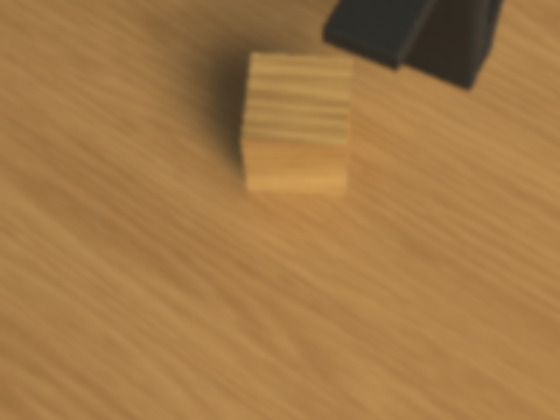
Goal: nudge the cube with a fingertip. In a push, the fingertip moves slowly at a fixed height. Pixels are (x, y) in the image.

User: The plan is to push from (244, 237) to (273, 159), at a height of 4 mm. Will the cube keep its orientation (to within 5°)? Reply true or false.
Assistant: false
